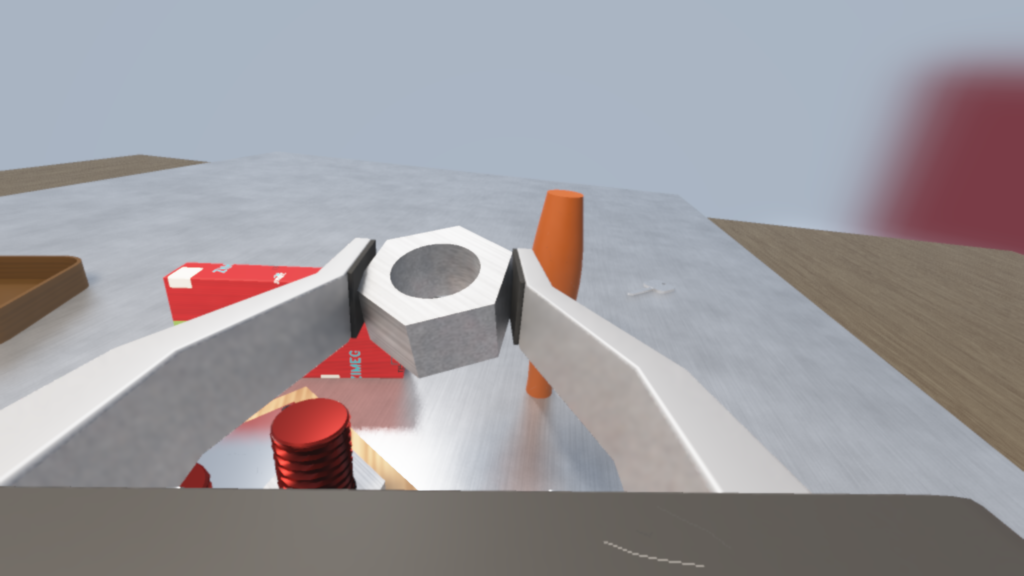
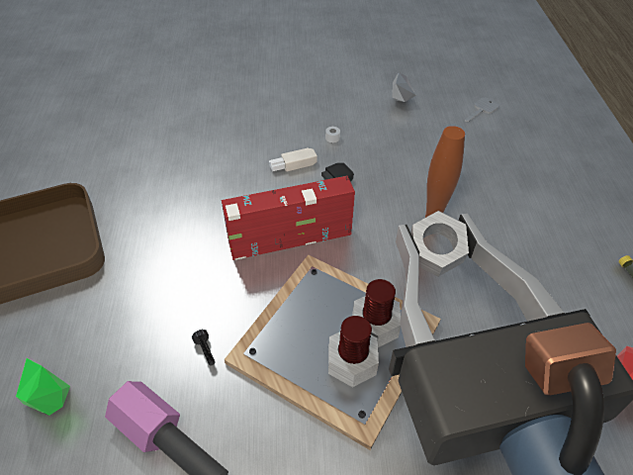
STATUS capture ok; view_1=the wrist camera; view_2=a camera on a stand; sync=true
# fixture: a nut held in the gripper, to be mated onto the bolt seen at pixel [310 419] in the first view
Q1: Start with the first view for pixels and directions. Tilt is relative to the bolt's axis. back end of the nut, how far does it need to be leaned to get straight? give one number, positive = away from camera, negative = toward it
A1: +15°

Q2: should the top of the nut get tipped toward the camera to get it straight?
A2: no

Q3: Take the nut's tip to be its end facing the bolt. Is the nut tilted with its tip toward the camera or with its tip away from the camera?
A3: It's tilted 15° with its tip away from the camera.

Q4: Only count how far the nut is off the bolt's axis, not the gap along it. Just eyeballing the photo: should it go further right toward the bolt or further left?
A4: It should go further left.

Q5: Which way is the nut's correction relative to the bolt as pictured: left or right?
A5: Left

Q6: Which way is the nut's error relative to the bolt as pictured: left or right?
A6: Right

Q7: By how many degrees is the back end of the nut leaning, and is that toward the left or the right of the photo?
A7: 11°, toward the left.
